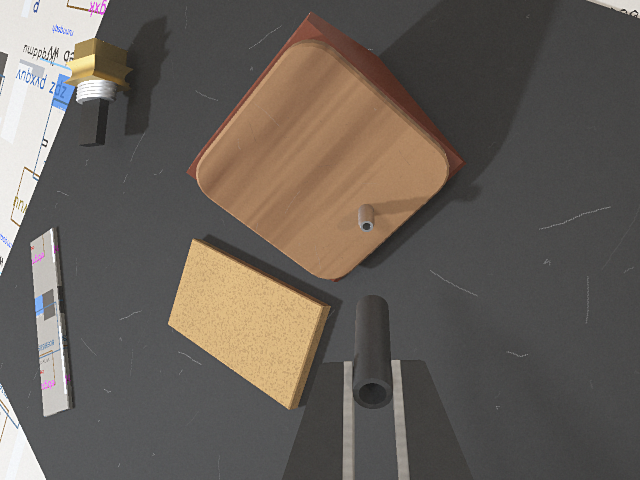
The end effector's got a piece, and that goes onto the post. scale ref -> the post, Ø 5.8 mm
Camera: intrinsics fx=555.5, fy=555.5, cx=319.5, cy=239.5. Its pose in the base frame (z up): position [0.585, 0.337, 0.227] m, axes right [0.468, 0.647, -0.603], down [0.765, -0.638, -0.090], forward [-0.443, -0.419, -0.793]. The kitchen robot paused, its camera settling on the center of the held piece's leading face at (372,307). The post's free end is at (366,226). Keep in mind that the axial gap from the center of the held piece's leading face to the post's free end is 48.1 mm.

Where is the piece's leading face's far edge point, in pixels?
(372,321)
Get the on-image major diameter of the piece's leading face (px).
32 px
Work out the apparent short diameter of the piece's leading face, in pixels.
27 px
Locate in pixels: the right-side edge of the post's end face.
(373,226)
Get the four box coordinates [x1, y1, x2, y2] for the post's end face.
[360, 220, 373, 232]
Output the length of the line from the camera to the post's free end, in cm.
19.8 cm
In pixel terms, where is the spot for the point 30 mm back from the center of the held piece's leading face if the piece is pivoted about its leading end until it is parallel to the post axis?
(375,386)
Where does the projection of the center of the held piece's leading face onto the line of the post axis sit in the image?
(368,309)
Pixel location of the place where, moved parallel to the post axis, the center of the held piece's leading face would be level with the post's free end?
(369,225)
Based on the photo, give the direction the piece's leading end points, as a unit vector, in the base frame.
[-0.70, -0.03, -0.72]
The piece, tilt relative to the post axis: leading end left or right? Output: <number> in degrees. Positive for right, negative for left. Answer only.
1
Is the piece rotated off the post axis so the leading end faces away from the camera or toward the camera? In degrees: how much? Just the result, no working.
away, 4°
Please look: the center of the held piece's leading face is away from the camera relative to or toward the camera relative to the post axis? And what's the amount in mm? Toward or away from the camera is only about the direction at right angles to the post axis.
toward, 1 mm
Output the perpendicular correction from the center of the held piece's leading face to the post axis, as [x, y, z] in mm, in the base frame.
[-0.2, -1.1, 0.2]
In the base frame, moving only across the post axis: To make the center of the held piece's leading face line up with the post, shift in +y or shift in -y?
-y
